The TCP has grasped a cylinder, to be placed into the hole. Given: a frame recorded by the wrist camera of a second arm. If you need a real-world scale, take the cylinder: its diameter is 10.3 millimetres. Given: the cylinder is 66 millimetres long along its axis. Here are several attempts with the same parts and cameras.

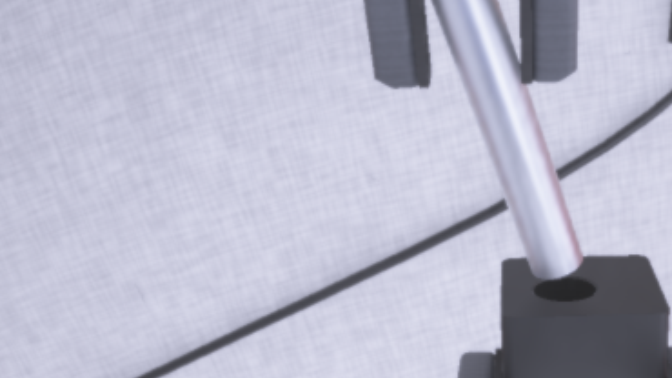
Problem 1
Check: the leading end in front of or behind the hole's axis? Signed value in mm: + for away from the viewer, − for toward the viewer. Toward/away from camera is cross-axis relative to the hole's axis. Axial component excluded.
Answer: -1.9
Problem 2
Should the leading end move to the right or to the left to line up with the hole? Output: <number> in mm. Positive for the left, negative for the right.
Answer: -1.2
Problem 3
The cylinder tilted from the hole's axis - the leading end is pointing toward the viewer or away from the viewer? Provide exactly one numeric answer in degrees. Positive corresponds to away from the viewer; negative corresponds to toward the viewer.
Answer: 11.9
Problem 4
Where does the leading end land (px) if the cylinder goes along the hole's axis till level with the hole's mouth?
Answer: (558,291)

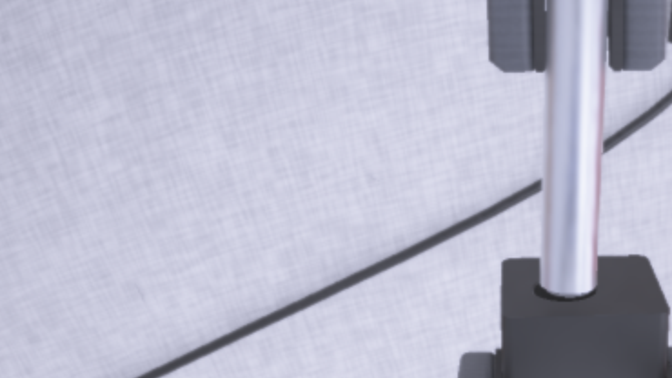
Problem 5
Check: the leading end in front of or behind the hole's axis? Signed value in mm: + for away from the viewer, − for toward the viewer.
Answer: -10.0
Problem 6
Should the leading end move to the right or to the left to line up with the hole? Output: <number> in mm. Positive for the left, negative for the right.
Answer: 0.6
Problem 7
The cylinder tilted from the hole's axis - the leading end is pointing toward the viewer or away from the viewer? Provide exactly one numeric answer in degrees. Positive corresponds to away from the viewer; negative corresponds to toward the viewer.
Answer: -0.2
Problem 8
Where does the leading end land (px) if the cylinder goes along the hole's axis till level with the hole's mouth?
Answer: (568,308)

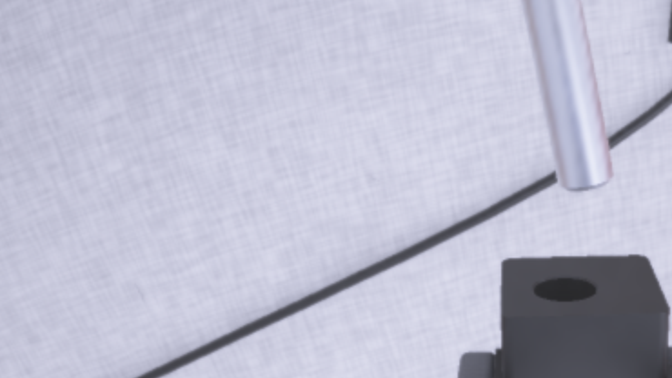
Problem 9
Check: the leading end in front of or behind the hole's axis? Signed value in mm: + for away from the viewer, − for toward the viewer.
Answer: -3.0
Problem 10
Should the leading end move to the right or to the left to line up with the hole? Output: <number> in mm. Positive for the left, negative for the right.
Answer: 4.2
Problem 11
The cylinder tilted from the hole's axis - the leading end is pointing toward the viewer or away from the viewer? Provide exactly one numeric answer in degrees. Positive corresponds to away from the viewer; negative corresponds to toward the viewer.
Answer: -0.7
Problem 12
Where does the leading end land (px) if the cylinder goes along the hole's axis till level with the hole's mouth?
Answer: (586,294)

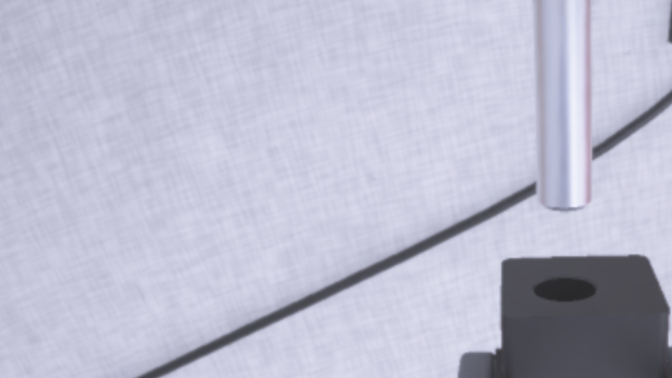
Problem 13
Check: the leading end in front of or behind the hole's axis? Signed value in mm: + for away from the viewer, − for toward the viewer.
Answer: 0.0
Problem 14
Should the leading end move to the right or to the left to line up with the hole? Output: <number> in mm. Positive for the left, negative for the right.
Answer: 0.0
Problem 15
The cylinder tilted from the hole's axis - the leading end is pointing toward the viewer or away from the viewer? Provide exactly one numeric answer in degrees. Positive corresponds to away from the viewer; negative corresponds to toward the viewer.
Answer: 0.0
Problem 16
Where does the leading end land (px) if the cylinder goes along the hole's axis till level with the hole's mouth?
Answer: (565,288)

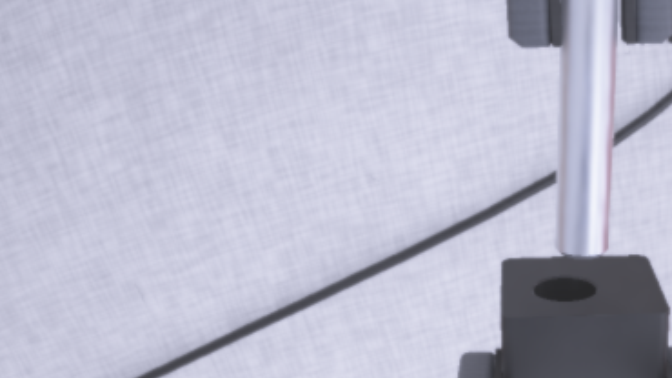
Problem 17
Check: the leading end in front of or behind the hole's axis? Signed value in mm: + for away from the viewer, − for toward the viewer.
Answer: 0.2
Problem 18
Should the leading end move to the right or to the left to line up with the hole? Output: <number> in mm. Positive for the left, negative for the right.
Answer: 3.2
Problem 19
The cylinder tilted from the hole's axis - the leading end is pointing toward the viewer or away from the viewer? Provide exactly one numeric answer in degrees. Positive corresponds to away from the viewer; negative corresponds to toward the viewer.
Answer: -1.5
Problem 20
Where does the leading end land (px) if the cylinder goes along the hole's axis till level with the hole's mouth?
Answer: (581,287)

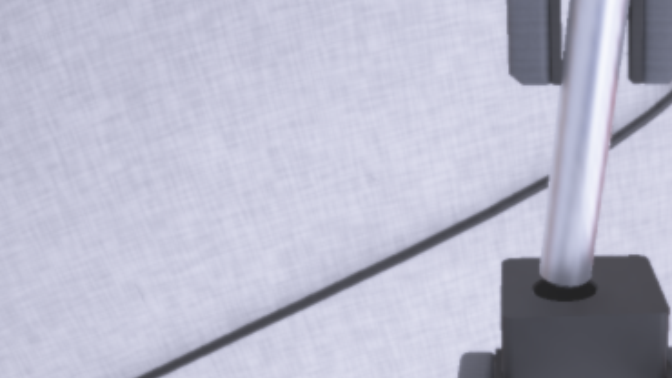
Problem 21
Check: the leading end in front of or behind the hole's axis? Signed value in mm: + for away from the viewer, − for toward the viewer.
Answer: 2.6
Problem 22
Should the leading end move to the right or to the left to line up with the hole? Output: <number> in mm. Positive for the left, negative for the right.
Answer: -0.1
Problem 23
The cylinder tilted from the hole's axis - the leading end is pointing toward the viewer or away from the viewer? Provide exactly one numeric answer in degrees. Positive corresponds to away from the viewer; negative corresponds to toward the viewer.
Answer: 6.6
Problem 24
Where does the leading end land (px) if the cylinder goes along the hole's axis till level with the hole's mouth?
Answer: (564,283)

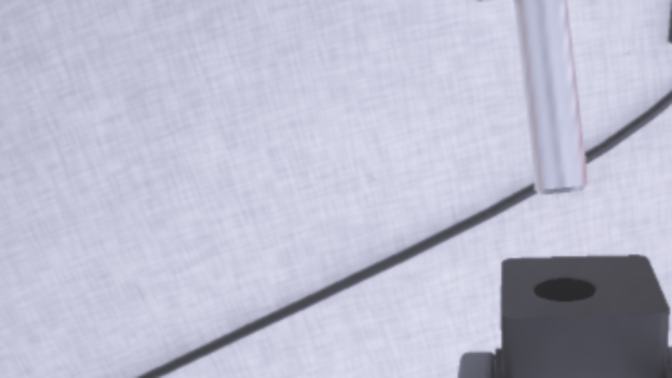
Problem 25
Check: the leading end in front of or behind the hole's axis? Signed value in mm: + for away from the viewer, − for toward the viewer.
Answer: 4.6
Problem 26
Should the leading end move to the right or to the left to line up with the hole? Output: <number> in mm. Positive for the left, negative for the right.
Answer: -0.4
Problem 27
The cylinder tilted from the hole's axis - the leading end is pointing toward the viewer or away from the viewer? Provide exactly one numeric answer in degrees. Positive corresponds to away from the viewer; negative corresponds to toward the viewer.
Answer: -14.8
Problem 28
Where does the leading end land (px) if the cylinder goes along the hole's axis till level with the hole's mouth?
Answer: (563,279)

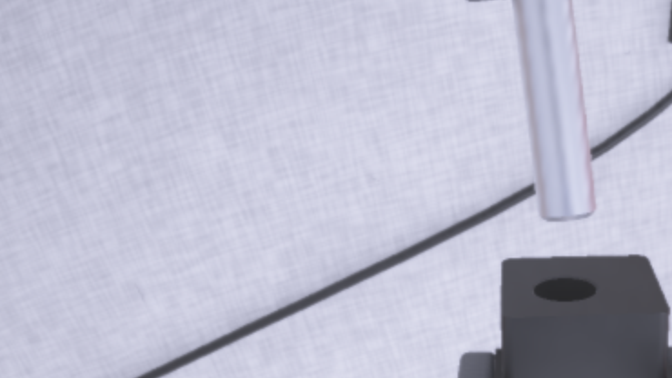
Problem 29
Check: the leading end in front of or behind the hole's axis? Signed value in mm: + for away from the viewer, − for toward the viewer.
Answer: -10.8
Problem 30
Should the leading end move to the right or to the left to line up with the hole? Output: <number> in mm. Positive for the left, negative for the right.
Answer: 0.7
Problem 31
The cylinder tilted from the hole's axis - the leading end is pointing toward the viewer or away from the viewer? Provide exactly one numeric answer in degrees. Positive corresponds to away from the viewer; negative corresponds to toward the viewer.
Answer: -9.4
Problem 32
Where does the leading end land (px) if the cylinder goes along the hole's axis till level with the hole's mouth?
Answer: (568,310)
